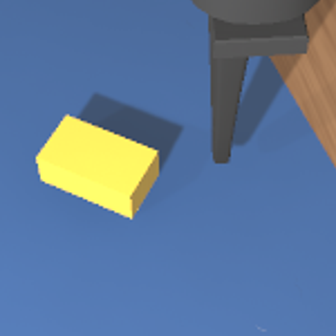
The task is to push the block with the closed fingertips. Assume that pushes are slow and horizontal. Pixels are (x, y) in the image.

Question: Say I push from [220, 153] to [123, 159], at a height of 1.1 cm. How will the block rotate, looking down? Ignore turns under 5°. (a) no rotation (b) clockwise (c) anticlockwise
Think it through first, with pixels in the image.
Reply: In the image, it goes mostly left.
The center of mass is at [98, 166]. Projected to the push's height, it's at [98, 160].
The push's line passes through the center of mass.
Pushing left, through the center of mass, slides it with almost no turn.
Answer: a
